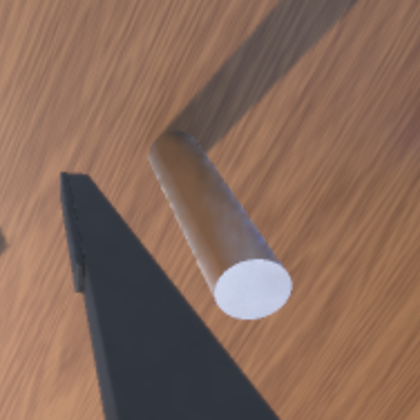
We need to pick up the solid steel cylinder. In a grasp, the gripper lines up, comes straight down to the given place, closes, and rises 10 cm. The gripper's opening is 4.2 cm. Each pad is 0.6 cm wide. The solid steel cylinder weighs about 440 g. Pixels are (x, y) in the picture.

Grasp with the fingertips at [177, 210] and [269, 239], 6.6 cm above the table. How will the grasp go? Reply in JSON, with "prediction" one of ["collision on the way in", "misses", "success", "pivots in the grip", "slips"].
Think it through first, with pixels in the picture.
Way in: clear.
The fingers overlap it by 3.0 cm from their tips.
Width at the pads: 2.6 cm
Once gripped, the pads press on it about 10° from head-on.
Weight: about 440 g
Center of mass: [206, 209], 0.5 cm horizontally from the middle of where it's gripped
The pads can hold that.
Answer: {"prediction": "success"}
